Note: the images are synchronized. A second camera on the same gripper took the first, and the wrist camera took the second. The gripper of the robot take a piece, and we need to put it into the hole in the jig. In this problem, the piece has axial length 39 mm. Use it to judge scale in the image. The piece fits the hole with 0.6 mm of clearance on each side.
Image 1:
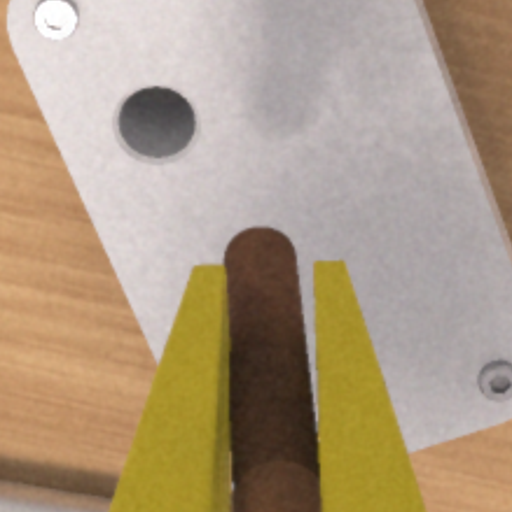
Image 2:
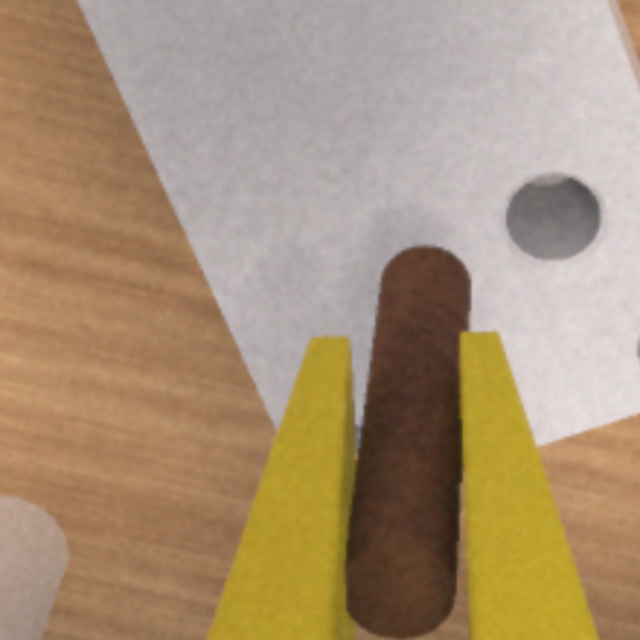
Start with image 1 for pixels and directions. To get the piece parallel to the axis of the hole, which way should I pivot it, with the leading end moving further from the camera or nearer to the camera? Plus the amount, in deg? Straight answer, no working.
0°

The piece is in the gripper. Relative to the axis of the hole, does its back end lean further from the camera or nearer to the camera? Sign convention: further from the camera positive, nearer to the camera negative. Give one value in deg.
0

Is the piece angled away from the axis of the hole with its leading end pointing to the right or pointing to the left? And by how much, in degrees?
3° left

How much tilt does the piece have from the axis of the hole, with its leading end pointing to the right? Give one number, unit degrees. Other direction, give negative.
-3

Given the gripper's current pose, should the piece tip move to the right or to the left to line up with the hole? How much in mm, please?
11 mm left

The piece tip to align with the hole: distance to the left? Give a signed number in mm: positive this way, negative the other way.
11

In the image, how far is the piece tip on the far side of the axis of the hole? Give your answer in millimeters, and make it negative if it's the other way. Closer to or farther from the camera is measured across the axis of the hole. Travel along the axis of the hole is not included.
4

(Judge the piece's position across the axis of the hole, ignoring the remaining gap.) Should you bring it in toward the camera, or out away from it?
In toward the camera
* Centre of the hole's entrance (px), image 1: (156, 124)
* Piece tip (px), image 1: (260, 259)
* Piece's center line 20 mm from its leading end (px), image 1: (268, 368)
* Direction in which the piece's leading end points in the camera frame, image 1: [-0.07, -0.37, 0.92]
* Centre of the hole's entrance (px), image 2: (554, 221)
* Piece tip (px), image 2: (426, 286)
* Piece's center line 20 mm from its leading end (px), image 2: (413, 424)
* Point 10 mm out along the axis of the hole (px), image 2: (560, 276)
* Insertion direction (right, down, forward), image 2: [-0.02, -0.40, 0.92]
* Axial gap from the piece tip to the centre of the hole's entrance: 21 mm
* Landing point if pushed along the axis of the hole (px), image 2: (424, 168)
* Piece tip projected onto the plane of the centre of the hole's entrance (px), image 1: (262, 167)
